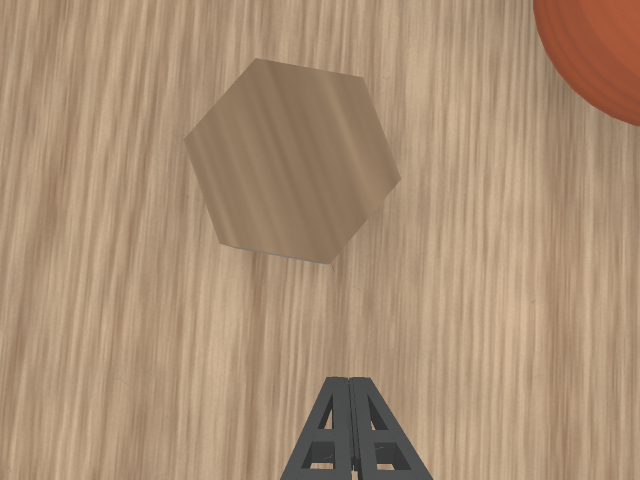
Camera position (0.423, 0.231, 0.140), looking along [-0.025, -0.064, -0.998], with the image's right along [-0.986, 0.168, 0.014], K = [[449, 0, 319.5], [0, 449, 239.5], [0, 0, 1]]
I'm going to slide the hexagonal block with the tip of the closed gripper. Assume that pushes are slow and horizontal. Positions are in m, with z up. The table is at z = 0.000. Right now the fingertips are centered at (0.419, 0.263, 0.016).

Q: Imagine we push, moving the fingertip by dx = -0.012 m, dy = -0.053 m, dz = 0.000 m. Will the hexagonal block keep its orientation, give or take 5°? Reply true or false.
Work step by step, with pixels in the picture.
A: The push goes from (347, 383) to (355, 184).
In the picture, it goes mostly up.
The center of mass is at (294, 169).
The push's line passes right of the center of mass.
Pushing up, right of the center of mass, turns it counterclockwise.
Answer: false
